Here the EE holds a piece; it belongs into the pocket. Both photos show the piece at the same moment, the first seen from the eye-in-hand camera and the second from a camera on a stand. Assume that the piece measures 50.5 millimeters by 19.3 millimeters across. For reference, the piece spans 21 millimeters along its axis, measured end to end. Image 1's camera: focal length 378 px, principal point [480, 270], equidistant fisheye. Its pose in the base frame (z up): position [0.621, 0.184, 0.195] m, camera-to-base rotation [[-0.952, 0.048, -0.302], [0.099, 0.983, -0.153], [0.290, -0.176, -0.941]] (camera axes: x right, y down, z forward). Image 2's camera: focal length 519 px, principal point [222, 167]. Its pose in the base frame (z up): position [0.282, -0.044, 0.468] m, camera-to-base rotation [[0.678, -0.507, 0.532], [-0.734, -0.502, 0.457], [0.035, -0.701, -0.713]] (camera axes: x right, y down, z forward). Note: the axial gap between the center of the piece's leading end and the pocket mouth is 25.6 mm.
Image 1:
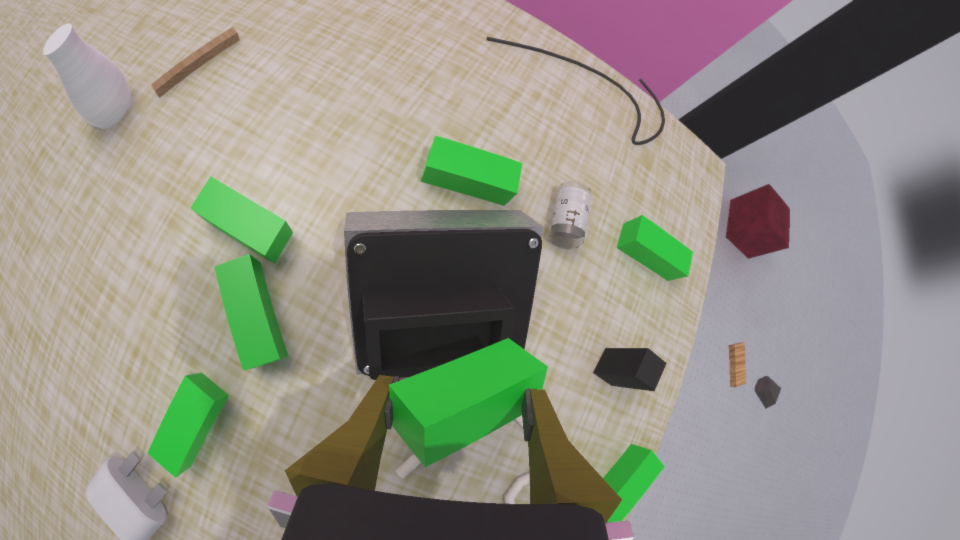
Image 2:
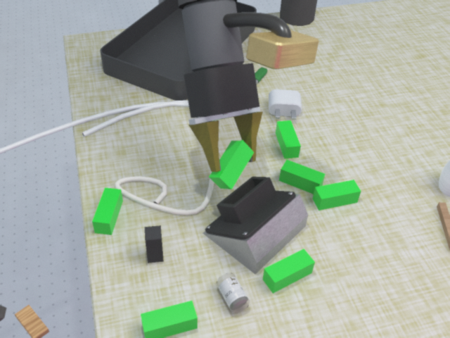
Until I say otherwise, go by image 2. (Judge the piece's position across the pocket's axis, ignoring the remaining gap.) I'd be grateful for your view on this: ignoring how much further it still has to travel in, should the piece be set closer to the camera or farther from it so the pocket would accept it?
farther
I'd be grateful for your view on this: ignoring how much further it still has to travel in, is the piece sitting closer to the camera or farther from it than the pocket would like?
closer
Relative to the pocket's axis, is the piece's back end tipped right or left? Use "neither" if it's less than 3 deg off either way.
left
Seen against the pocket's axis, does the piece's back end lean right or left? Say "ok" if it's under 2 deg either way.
left
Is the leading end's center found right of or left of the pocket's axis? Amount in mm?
3.2 mm right
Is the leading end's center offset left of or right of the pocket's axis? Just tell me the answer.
right
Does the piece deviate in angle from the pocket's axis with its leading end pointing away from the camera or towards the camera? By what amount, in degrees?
13.1 deg away
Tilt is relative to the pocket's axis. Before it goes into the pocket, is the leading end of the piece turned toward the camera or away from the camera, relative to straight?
away
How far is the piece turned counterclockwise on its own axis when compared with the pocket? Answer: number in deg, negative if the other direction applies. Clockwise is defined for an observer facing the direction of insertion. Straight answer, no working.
-0.3
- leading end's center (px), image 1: [452, 381]
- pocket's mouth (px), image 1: [442, 345]
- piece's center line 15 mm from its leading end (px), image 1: [479, 405]
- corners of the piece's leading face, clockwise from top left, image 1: [388, 384], [508, 338], [502, 376], [392, 425]
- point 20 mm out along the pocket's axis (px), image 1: [453, 376]
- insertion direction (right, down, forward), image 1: [-0.29, -0.42, 0.86]
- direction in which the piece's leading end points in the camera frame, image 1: [-0.63, -0.37, 0.69]
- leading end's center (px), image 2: [237, 170]
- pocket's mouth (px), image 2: [243, 191]
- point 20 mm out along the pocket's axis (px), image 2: [236, 175]
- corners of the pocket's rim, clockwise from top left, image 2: [221, 203], [252, 178], [264, 179], [233, 204]
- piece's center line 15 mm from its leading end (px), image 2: [229, 161]
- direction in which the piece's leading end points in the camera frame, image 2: [0.61, 0.61, 0.50]
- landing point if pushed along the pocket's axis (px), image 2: [246, 190]
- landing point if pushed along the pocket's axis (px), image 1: [438, 340]
